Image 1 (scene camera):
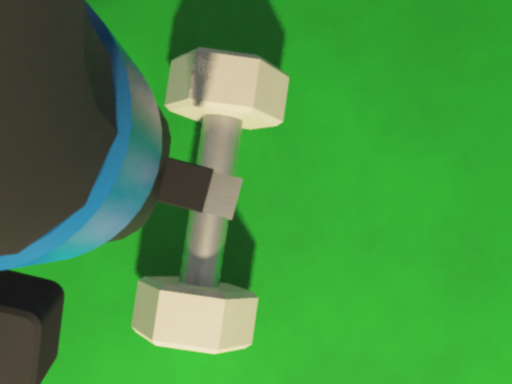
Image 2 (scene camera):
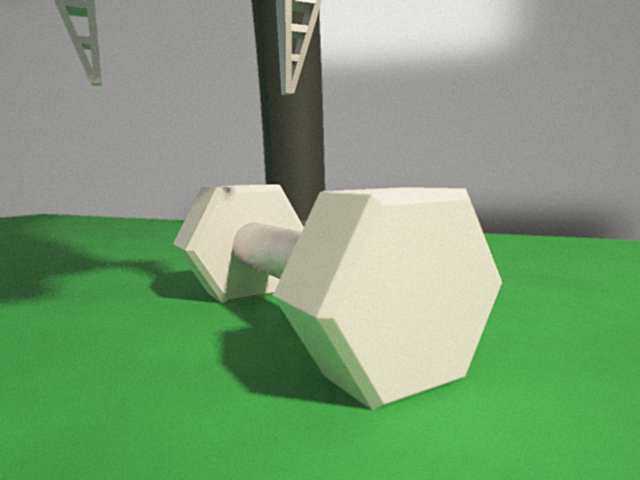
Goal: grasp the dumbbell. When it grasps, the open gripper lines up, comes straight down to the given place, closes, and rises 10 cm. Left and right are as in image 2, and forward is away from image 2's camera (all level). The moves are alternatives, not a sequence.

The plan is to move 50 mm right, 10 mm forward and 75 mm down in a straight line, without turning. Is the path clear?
Yes

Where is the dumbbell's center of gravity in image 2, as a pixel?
(296, 257)

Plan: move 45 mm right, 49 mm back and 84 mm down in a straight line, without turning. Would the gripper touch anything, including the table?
Yes.
